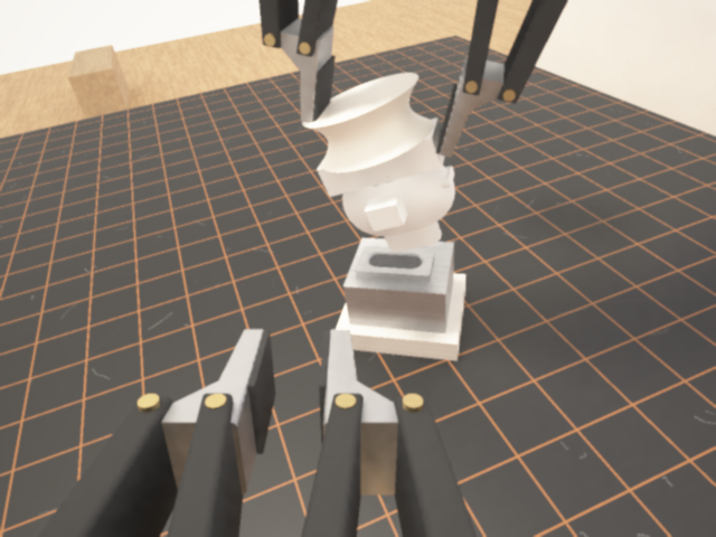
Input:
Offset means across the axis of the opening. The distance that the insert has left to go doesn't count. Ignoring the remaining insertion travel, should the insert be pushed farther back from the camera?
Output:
Yes.

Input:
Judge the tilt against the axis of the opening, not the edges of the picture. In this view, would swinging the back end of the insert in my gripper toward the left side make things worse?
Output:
Yes

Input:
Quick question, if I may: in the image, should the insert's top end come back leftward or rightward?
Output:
It should come back 16.1° rightward.

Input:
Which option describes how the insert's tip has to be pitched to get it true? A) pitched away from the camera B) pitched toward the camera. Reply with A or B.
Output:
A

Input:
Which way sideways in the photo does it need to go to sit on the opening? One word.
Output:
left

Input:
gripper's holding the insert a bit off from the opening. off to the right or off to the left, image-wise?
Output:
to the right

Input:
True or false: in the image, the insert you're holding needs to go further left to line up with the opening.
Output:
True
